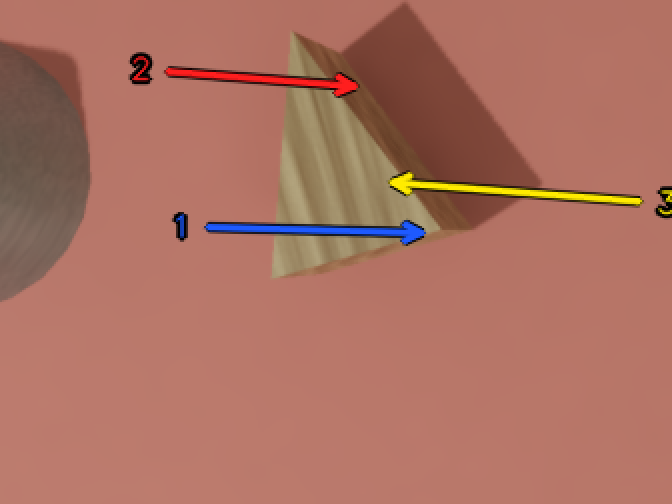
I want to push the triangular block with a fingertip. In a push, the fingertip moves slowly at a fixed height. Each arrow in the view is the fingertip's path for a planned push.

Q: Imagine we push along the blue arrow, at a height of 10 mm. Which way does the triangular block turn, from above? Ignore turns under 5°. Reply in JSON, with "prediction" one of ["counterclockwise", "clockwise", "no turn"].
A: {"prediction": "counterclockwise"}
